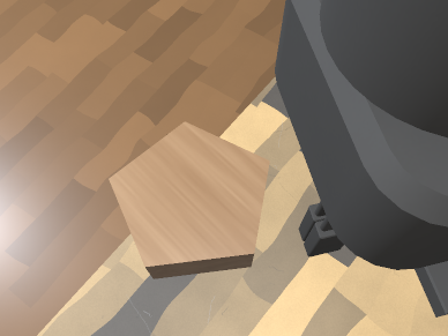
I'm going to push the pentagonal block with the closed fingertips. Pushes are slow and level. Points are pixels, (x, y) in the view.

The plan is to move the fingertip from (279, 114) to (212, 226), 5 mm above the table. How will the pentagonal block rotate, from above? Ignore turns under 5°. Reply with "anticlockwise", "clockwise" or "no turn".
clockwise
